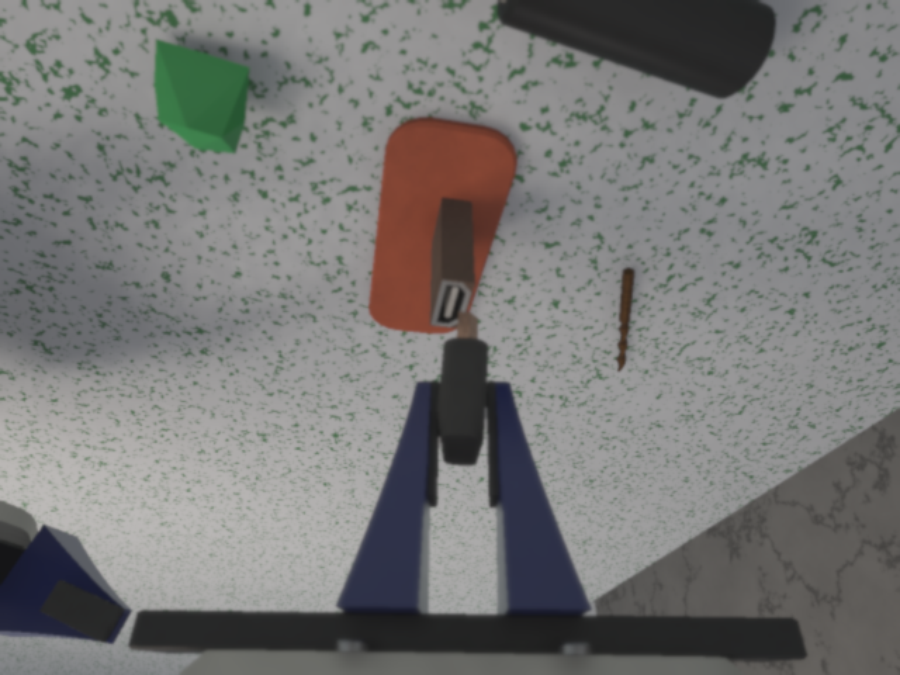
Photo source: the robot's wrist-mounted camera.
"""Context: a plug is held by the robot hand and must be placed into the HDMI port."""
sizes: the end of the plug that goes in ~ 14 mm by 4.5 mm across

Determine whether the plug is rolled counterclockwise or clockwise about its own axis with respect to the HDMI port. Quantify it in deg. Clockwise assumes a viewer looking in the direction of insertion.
counterclockwise, 11°

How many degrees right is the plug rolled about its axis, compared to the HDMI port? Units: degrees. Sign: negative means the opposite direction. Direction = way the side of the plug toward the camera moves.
-11

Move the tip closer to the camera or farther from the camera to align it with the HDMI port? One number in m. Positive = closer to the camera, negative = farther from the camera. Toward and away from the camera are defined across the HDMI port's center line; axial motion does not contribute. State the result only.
-0.001

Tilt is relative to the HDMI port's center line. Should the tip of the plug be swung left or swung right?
It should be swung left.

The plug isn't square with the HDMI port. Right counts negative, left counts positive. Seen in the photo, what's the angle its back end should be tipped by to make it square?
-5°
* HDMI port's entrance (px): [451, 305]
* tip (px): [468, 329]
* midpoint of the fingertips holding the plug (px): [463, 387]
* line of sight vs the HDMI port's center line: 50°
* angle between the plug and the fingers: 5°
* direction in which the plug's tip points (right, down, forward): [0.08, -0.82, 0.56]

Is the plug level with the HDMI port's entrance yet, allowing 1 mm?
no
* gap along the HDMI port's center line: 0.008 m
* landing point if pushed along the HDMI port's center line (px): [467, 303]
